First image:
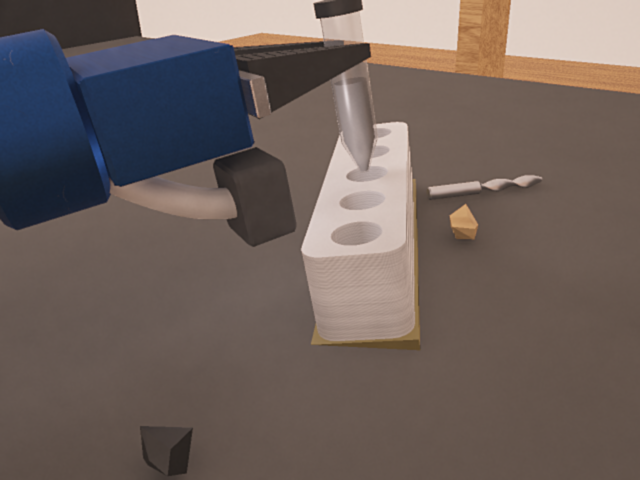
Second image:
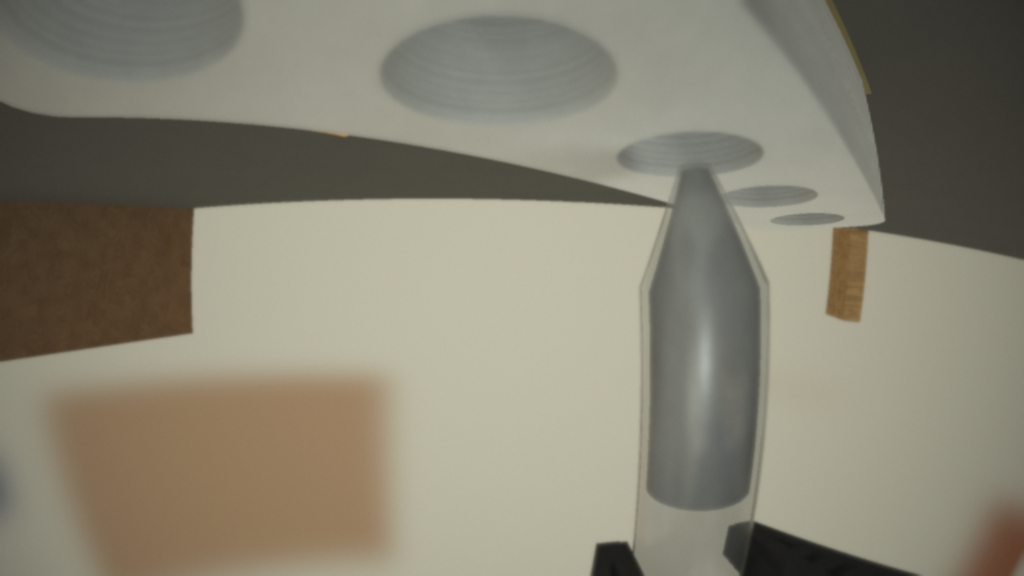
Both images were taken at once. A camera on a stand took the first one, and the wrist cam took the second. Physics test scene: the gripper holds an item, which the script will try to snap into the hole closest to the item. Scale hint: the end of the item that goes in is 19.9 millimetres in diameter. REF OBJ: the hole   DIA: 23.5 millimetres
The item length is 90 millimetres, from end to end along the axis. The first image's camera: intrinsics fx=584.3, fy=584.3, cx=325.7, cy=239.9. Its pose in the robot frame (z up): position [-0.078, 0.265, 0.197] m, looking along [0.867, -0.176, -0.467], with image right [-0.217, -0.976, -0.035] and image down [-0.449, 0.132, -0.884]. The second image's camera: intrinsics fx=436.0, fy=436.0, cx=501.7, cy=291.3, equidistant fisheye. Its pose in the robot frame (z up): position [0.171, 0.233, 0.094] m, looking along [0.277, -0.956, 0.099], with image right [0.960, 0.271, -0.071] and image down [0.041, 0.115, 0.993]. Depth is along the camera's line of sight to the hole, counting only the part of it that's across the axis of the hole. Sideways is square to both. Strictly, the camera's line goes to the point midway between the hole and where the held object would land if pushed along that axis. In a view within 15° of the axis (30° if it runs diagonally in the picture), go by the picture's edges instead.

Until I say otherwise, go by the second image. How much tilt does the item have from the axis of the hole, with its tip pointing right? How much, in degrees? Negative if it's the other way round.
-2

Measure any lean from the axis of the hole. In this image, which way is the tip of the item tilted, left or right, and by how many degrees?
Left, 2 degrees

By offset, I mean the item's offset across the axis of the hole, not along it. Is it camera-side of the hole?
Yes.

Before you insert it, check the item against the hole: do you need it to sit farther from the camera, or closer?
Farther

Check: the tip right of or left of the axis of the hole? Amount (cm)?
0.1 cm right

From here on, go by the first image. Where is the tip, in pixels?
[364, 171]

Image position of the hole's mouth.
[366, 173]

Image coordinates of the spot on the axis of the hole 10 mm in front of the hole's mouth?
[364, 156]

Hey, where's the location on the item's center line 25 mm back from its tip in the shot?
[357, 127]

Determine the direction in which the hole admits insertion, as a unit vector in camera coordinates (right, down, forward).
[0.16, 0.88, 0.45]

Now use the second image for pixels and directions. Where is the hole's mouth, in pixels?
[690, 157]

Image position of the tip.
[694, 166]

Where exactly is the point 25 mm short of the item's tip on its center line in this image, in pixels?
[705, 332]

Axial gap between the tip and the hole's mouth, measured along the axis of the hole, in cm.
0.2 cm

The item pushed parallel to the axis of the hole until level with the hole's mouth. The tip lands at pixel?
[693, 155]

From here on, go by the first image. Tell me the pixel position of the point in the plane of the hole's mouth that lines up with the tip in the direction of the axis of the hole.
[365, 174]

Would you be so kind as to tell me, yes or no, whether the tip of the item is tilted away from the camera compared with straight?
No
